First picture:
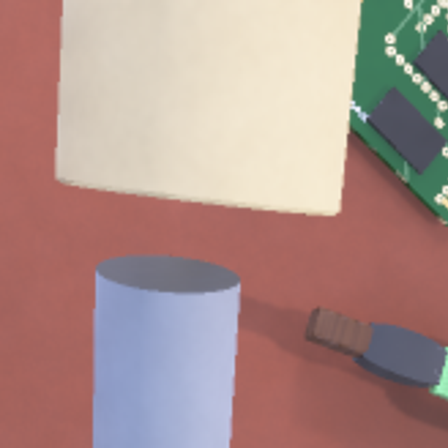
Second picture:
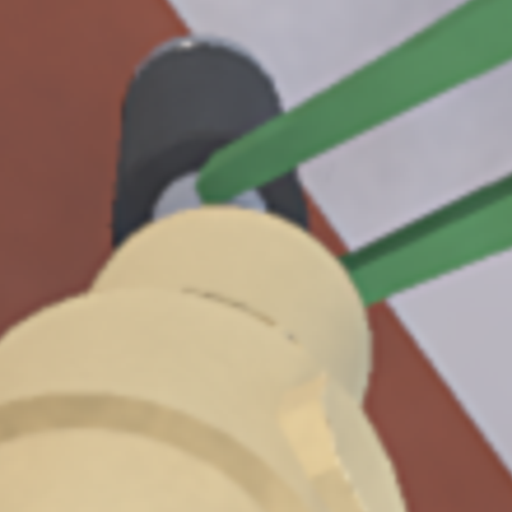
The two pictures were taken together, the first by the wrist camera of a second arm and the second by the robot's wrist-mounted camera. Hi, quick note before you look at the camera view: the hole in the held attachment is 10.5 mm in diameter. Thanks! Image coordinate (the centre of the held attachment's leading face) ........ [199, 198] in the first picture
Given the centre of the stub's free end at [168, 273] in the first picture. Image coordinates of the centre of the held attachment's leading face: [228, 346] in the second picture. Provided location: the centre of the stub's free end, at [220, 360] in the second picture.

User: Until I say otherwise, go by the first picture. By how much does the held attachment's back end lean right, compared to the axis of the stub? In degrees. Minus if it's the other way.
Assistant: 1.5
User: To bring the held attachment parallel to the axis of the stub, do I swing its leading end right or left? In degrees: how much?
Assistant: 1.5 deg right
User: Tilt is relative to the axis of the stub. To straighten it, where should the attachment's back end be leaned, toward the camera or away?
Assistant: It should be leaned toward the camera.
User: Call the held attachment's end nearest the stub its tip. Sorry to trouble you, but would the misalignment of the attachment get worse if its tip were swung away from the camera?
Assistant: No
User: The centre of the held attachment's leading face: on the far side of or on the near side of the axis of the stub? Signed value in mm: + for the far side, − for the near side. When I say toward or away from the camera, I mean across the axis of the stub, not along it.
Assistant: -1.6
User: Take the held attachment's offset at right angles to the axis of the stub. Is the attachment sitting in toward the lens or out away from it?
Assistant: in
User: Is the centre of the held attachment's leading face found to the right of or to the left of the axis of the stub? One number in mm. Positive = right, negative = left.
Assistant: 1.9
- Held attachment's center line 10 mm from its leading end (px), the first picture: [210, 39]
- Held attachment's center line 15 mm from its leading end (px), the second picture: [193, 423]
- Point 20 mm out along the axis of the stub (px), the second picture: [226, 444]
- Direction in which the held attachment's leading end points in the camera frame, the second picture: [0.07, -0.43, 0.90]
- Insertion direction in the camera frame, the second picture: [-0.09, -0.37, 0.92]
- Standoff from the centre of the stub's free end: 5.6 mm
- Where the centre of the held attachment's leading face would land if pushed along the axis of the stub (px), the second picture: [226, 325]
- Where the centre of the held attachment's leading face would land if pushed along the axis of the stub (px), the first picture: [195, 281]
